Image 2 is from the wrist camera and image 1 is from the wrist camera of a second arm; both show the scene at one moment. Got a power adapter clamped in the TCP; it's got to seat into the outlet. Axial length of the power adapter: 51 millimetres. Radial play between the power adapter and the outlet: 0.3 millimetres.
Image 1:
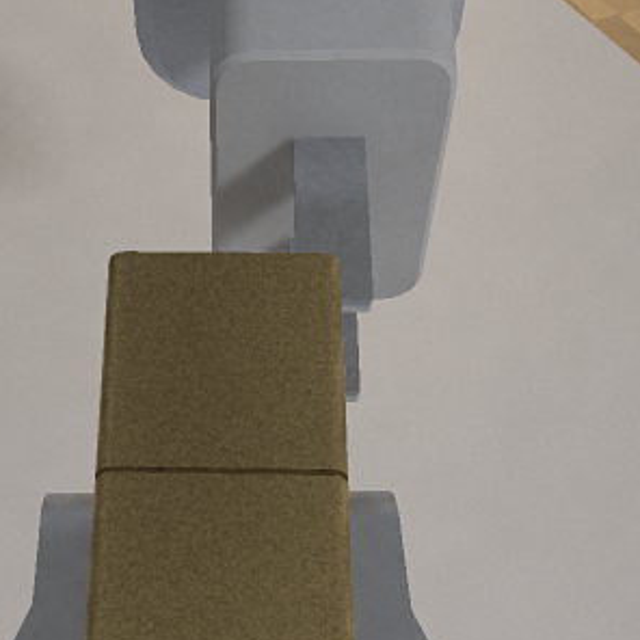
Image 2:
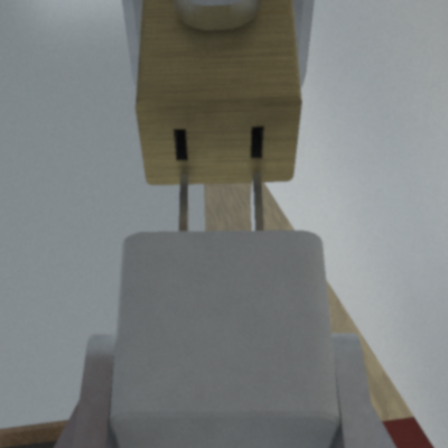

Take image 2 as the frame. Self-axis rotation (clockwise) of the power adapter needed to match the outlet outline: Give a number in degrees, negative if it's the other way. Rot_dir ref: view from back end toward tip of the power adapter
-1

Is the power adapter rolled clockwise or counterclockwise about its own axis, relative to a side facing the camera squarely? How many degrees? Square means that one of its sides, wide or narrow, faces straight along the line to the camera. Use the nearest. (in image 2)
clockwise, 1°

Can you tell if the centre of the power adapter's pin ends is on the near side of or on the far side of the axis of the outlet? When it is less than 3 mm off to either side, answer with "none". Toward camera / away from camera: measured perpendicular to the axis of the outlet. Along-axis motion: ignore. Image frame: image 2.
far side

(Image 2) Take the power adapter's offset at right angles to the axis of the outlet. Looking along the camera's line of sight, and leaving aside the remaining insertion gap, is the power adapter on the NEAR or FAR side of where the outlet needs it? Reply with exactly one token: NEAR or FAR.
FAR
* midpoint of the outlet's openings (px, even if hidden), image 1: (222, 355)
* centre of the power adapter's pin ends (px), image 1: (329, 356)
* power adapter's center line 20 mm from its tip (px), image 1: (324, 184)
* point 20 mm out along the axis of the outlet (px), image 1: (224, 183)
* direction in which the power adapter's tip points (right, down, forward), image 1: [-0.03, 0.89, -0.45]
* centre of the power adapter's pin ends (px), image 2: (220, 185)
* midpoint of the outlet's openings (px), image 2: (218, 143)
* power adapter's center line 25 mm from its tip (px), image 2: (221, 300)
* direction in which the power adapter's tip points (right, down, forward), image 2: [0.01, -0.89, 0.45]
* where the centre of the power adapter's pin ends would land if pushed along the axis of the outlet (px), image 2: (220, 184)
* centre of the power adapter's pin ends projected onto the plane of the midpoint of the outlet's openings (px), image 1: (329, 358)

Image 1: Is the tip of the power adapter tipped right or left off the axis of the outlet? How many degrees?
0°

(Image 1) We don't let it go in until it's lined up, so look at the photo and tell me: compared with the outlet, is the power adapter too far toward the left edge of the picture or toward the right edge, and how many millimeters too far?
Toward the right edge, 9 mm

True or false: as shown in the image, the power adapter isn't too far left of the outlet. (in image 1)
True
